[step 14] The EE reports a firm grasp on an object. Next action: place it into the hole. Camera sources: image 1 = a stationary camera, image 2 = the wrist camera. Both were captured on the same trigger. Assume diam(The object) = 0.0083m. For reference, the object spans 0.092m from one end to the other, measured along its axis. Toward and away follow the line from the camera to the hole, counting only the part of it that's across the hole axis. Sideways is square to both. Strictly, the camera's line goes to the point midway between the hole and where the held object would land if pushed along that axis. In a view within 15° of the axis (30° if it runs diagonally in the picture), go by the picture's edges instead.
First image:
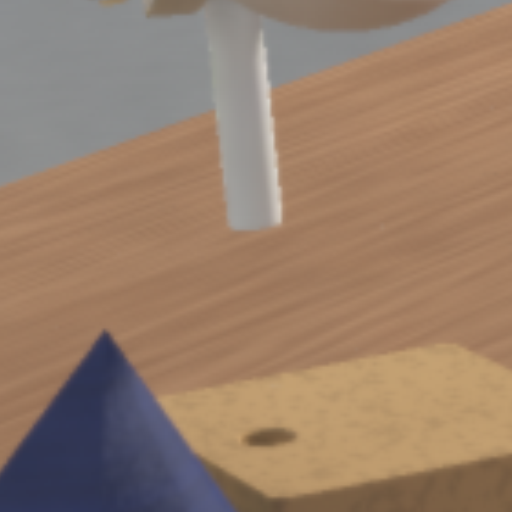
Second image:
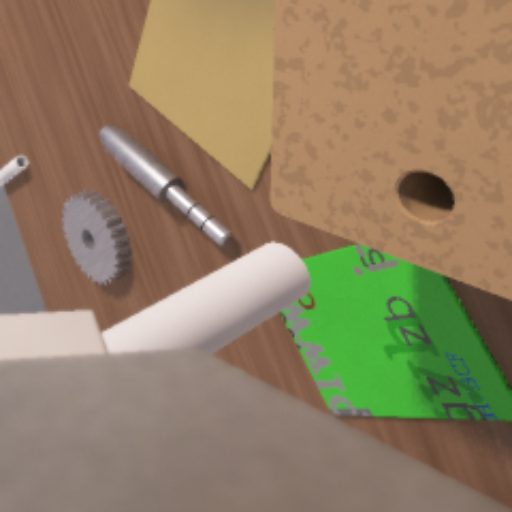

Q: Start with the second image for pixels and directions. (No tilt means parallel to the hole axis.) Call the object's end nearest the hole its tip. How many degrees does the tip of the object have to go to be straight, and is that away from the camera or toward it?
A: 2.3°, away from the camera

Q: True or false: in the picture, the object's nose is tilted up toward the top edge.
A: True

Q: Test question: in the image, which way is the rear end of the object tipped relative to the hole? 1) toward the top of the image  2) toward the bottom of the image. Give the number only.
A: 2

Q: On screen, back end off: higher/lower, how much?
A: Lower, 1.8°
